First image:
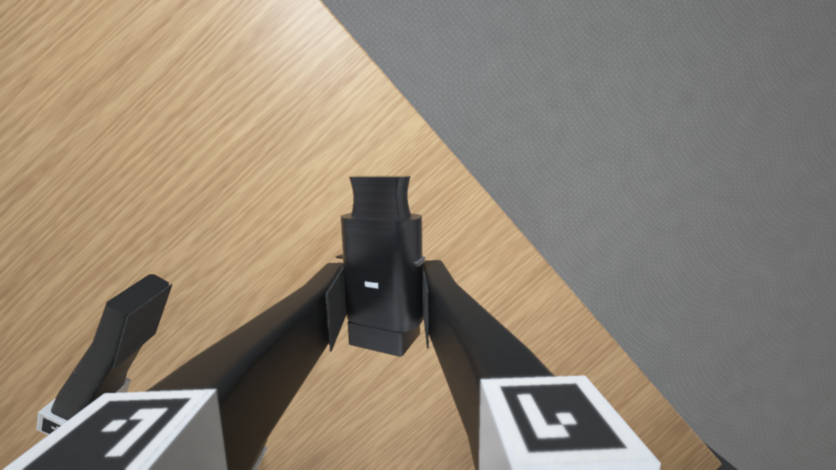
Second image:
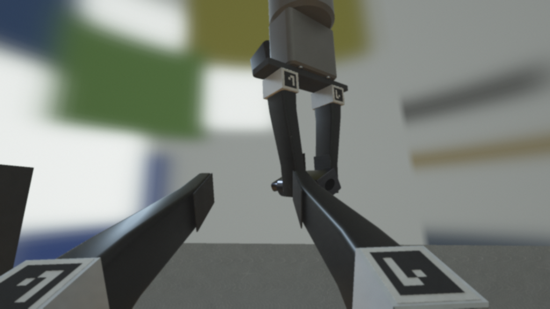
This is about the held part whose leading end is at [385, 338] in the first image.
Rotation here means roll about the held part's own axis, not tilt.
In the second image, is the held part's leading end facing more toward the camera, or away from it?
toward
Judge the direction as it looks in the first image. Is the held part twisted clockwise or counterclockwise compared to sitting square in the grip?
clockwise
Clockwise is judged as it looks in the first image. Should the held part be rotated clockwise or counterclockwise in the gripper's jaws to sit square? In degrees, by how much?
counterclockwise, 24.5 degrees
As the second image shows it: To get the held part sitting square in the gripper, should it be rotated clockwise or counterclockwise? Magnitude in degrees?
clockwise, 24.5 degrees
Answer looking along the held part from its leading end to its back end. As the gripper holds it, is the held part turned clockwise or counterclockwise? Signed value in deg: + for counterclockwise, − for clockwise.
24.5
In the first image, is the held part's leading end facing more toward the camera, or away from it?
away
